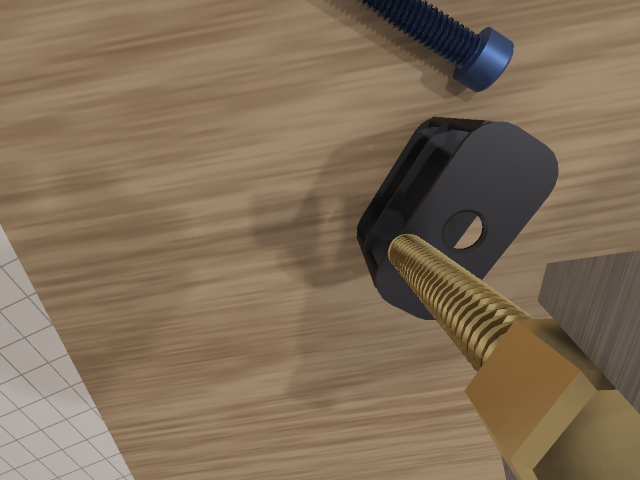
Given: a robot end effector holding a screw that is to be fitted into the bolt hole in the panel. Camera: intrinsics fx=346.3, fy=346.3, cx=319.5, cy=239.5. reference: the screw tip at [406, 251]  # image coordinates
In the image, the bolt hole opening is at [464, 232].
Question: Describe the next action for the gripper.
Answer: Tilt the screw's back end 8 degrees down in the image, pivoting on its leading end. Move the screw 24 mm right and 8 mm up in the image. Then push it straight in.
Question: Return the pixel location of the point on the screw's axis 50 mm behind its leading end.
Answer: [456, 298]
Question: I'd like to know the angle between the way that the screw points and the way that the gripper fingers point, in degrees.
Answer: 8 degrees
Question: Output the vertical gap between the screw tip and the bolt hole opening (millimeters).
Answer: 1 mm
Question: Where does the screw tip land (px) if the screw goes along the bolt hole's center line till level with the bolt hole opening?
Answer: [405, 250]
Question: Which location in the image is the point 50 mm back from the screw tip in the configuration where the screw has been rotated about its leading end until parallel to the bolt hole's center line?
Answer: [453, 321]
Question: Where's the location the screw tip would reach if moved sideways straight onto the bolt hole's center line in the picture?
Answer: [465, 233]
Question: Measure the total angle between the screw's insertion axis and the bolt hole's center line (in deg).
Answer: 8 degrees
